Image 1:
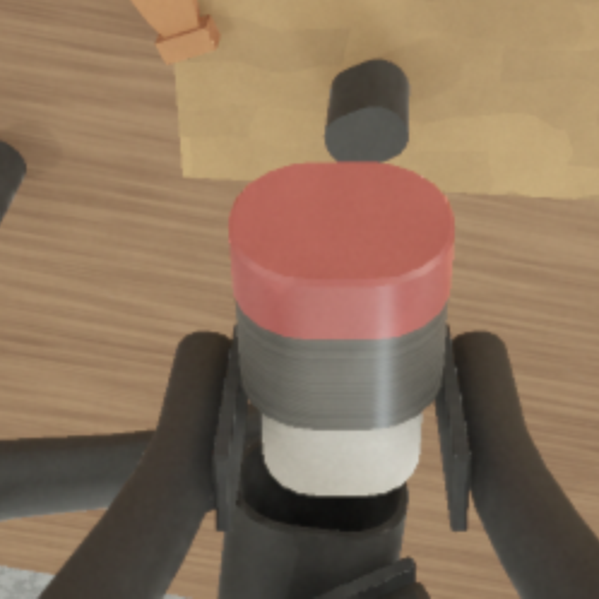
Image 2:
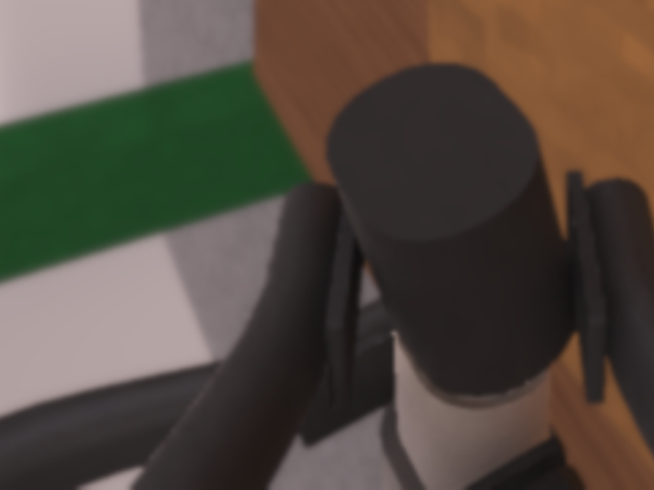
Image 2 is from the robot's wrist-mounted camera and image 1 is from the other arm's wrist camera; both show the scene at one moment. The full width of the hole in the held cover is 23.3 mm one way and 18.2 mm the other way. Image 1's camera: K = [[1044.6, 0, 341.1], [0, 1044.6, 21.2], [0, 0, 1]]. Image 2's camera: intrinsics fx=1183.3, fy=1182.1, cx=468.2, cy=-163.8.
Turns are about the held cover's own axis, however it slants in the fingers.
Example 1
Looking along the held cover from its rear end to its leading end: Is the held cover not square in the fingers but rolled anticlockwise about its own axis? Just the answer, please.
yes
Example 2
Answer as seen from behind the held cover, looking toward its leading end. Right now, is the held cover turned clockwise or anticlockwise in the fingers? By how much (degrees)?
anticlockwise, 28.8°
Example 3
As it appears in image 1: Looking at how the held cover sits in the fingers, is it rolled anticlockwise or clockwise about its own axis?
clockwise
